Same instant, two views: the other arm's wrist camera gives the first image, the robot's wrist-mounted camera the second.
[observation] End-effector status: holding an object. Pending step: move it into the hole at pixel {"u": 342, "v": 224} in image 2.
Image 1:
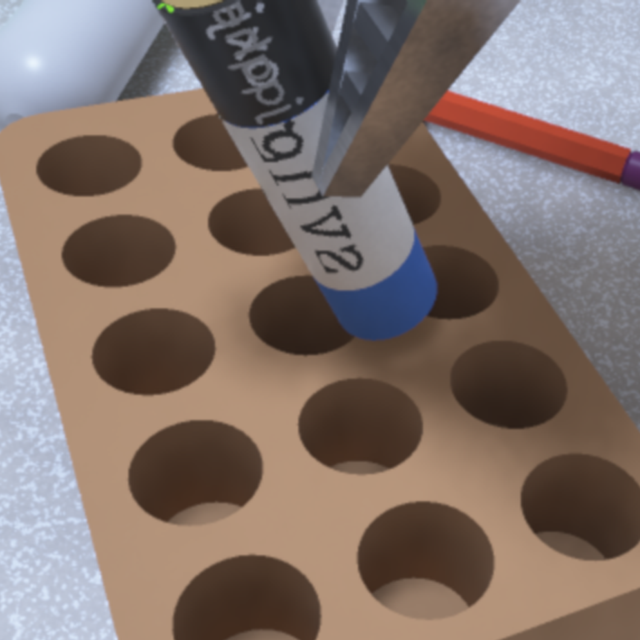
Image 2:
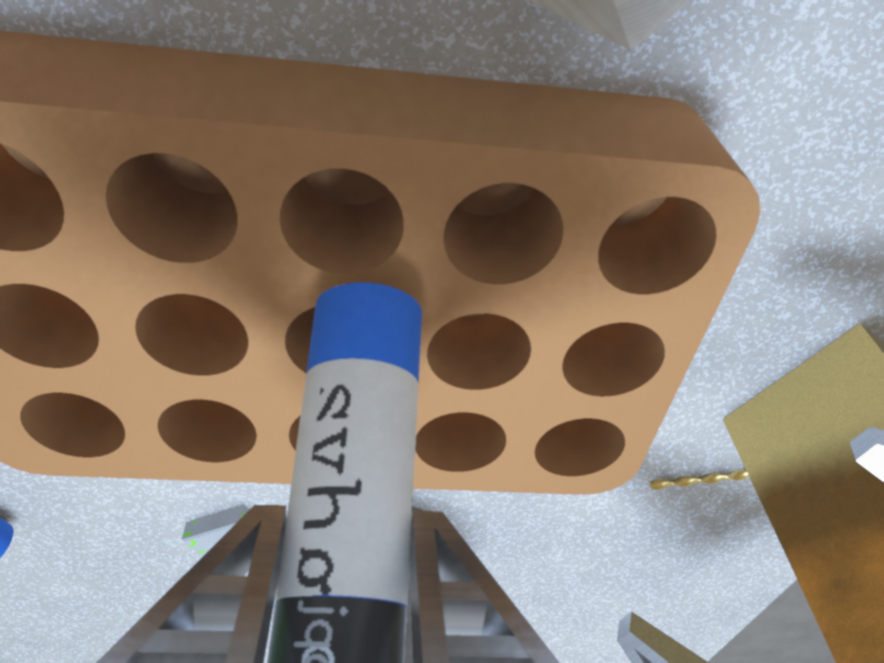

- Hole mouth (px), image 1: (445, 281)
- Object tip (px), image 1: (386, 299)
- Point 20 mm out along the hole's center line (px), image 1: (455, 193)
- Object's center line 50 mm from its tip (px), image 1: (269, 64)
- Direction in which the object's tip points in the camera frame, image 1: [0.26, 0.51, 0.82]
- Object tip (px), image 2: (369, 309)
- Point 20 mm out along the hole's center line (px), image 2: (332, 300)
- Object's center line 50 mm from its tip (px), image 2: (340, 622)
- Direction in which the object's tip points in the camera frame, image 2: [0.03, -0.88, 0.47]
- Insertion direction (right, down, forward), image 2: [-0.04, -0.65, 0.76]
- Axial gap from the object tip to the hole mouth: 4.4 mm
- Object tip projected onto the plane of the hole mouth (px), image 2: (370, 293)
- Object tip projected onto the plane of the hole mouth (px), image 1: (385, 317)
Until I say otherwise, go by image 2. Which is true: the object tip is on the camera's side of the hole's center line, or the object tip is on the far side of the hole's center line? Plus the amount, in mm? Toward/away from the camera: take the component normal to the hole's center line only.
Far side, 13.7 mm
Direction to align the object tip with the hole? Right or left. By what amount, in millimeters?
Left, 5.8 mm
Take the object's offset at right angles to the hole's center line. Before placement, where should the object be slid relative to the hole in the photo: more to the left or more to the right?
It should be slid more to the left.
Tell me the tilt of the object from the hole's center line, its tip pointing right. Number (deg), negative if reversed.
1
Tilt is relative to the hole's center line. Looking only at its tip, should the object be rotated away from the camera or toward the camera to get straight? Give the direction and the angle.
Away from the camera, 21°
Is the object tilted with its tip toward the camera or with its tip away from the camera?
It's tilted 21° with its tip toward the camera.
